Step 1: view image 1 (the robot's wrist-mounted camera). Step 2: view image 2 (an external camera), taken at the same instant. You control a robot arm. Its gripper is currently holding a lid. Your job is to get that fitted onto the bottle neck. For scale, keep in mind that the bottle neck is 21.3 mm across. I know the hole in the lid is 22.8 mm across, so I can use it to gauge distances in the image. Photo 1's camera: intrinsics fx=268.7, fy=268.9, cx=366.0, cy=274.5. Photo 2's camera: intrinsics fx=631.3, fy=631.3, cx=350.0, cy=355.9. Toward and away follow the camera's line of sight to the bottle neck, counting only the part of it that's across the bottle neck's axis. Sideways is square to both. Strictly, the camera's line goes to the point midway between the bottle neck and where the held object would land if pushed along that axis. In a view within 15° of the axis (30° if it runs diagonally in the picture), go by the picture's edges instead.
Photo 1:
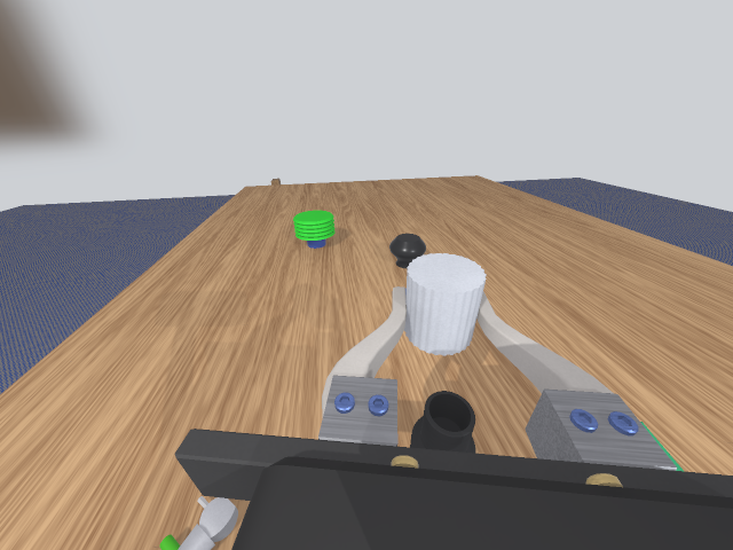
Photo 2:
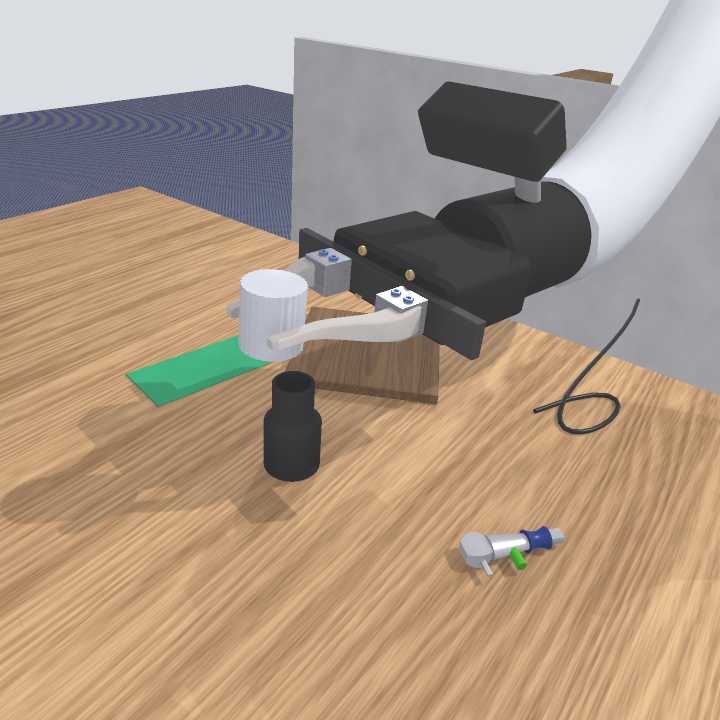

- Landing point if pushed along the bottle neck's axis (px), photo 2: (271, 400)
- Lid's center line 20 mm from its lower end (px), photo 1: (442, 292)
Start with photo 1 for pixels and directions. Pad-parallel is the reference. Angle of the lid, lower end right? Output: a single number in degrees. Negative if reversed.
+1
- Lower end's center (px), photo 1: (437, 329)
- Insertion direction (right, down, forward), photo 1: [0.02, 0.87, 0.50]
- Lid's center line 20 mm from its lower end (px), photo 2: (273, 304)
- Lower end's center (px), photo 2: (271, 344)
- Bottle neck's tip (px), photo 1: (449, 411)
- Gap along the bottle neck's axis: 30.5 mm
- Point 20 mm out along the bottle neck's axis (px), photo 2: (294, 347)
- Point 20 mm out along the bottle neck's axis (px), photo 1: (456, 380)
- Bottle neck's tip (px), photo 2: (293, 382)
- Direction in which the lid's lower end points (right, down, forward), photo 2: [-0.11, 0.85, 0.51]
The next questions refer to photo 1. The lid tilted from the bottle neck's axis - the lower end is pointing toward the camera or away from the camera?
Away
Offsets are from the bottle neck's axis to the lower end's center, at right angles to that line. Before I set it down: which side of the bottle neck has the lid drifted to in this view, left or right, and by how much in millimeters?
Left, 11.0 millimeters
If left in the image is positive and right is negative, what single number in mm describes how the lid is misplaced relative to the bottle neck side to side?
+11.0 mm
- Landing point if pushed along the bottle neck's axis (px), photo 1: (430, 377)
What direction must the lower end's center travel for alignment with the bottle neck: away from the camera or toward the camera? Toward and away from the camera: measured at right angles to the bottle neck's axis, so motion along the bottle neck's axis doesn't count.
Toward
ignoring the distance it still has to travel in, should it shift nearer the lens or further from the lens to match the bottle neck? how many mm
nearer the lens, 15.0 mm
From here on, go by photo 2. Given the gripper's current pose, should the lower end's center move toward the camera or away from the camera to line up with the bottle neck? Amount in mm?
15.2 mm away
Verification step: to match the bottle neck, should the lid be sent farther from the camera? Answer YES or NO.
YES
